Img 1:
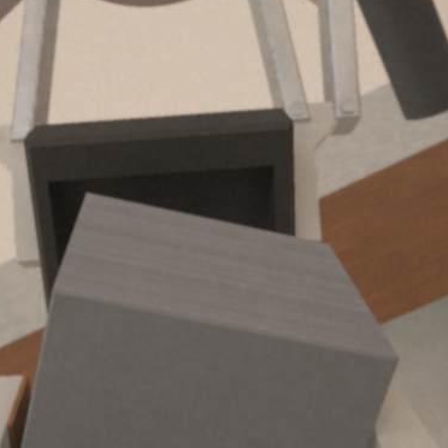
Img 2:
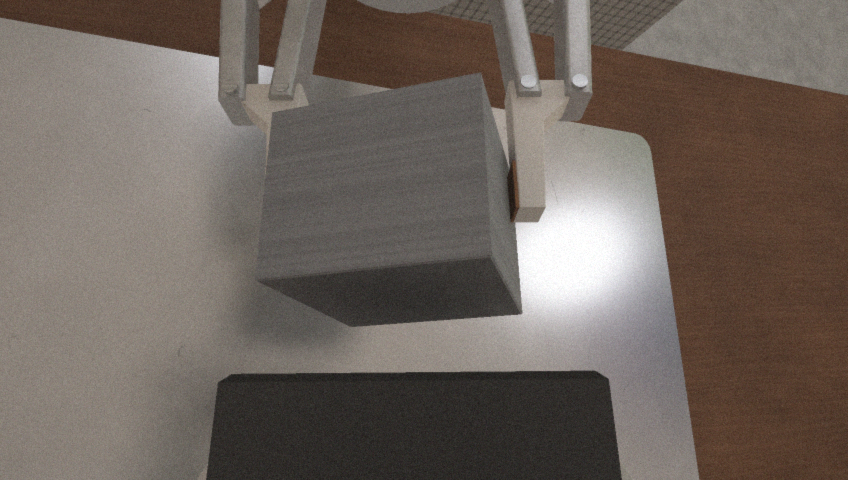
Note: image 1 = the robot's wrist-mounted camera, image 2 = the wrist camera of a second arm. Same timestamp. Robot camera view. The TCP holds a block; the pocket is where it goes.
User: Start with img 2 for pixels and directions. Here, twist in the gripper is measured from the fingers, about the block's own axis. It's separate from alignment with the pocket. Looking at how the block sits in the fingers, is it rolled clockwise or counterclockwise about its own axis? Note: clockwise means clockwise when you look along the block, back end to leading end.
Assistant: clockwise

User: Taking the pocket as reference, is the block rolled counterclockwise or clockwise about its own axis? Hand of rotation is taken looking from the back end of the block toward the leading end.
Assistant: clockwise

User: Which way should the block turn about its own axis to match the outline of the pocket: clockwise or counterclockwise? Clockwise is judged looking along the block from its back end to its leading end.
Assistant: counterclockwise

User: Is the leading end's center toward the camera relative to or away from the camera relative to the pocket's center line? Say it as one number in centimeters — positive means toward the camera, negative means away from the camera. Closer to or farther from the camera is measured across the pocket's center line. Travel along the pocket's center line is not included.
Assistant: -0.1

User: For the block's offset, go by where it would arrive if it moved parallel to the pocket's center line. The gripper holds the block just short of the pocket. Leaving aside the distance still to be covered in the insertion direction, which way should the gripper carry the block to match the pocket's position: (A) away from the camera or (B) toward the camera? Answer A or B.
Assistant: B

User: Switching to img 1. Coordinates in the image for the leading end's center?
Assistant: x=180, y=326

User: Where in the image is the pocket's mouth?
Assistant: x=168, y=276

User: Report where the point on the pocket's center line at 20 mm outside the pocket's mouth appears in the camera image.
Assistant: x=169, y=314

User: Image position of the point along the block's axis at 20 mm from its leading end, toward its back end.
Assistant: x=183, y=377

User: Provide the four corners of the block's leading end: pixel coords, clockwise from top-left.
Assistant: x=86, y=191, x=328, y=243, x=264, y=445, x=43, y=404

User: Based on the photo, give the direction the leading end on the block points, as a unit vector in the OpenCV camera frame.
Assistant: [-0.01, -0.27, 0.96]

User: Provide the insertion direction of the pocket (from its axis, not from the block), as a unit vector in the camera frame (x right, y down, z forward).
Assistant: [-0.01, -0.27, 0.96]

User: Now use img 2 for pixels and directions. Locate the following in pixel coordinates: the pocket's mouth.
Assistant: x=415, y=392

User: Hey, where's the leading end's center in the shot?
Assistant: x=405, y=299

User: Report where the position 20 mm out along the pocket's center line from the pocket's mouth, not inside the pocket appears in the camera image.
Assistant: x=415, y=312

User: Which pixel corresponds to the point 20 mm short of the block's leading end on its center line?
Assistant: x=405, y=229

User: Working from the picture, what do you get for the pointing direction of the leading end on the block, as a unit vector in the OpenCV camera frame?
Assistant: [0.01, 0.93, -0.36]

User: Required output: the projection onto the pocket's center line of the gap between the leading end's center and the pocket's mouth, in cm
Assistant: 2.4

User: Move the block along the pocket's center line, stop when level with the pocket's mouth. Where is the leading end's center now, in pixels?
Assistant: x=405, y=392

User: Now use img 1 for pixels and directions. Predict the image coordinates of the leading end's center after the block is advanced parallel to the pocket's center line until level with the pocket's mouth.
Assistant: x=178, y=280

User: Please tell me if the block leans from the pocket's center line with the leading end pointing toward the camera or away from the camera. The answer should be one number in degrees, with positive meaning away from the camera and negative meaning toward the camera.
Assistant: 0
